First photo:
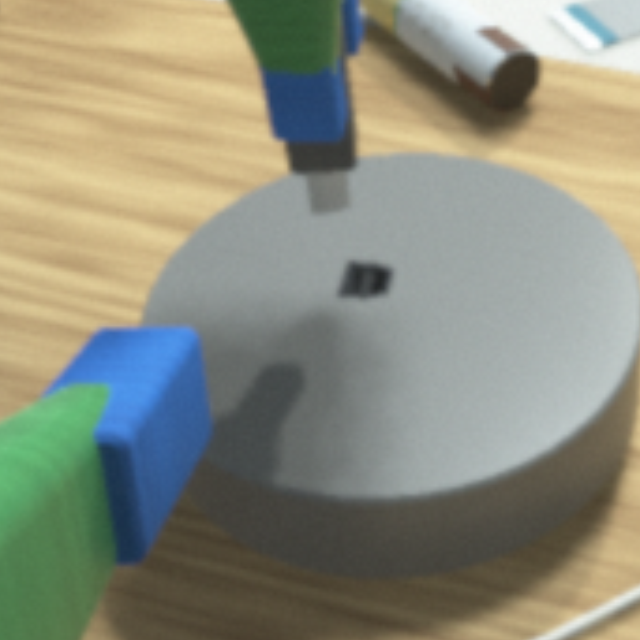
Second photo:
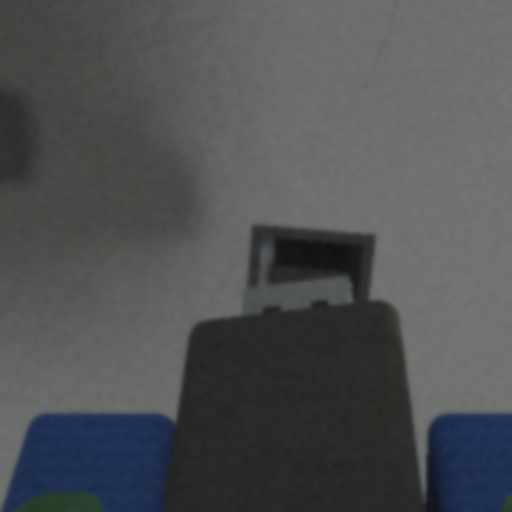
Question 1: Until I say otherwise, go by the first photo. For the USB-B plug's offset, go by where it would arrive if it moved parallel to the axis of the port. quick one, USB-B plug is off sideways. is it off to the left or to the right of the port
to the left

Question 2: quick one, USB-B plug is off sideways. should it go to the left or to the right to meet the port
to the right

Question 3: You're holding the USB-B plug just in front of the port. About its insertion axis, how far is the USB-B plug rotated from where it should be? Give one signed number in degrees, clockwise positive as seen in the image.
-12°

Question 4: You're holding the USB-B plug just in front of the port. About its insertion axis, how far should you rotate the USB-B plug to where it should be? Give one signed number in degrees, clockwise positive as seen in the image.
+12°
